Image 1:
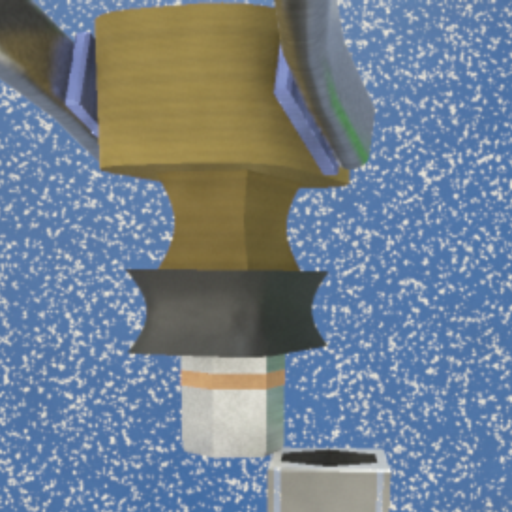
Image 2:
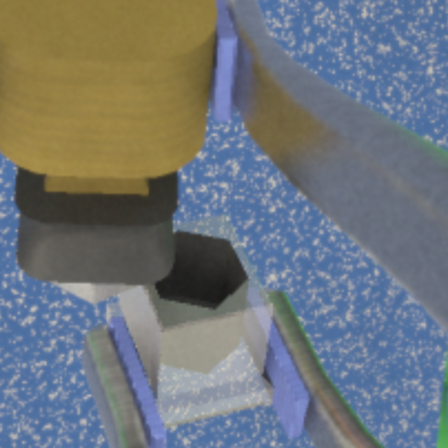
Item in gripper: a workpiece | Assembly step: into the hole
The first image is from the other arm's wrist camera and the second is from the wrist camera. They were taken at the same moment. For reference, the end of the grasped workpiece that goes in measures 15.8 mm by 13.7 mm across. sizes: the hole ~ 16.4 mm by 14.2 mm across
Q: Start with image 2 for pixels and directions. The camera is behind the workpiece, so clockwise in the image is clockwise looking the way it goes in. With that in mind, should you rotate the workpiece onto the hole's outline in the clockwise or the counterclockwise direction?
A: Rotate it in the counterclockwise direction.

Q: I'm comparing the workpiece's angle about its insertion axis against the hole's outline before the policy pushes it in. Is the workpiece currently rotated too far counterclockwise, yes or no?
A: No.

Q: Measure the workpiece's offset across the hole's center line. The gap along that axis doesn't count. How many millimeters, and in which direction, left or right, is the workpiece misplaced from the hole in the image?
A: 15.4 mm, left
